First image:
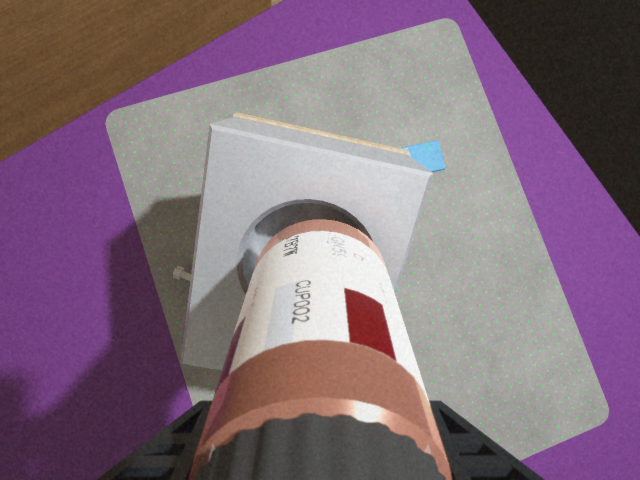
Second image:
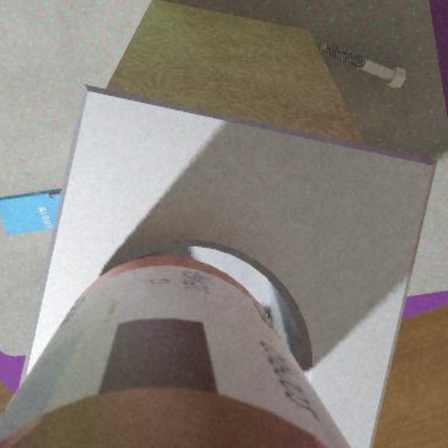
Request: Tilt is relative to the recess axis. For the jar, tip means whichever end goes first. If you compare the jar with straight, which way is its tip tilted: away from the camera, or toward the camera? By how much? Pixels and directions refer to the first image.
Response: Toward the camera, 4 degrees
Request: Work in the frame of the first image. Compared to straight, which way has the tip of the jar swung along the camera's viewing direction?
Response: Toward the camera
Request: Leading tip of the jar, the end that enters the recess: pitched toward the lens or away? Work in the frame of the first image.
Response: Toward the lens
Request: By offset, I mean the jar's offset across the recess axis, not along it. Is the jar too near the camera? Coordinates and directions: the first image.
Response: No
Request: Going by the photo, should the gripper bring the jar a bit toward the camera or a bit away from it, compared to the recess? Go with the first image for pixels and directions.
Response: A bit toward the camera, 1.0 mm.
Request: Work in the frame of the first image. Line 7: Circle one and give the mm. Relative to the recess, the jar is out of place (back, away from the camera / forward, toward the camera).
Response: Back, away from the camera, 1.0 mm
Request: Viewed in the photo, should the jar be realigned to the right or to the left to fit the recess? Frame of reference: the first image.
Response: Left
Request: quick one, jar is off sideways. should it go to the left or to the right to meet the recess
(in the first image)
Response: to the left
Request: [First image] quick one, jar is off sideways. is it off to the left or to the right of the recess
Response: to the right
